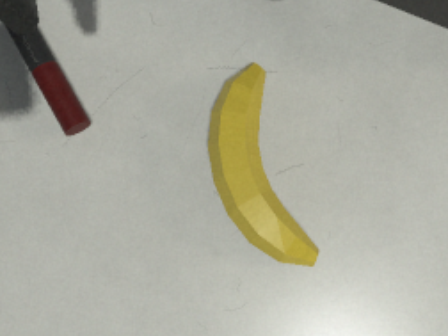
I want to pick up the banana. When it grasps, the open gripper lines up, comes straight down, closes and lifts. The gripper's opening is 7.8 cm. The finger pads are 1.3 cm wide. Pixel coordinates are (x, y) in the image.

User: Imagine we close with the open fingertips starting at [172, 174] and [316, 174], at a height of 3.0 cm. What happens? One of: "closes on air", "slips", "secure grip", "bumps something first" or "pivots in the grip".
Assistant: closes on air
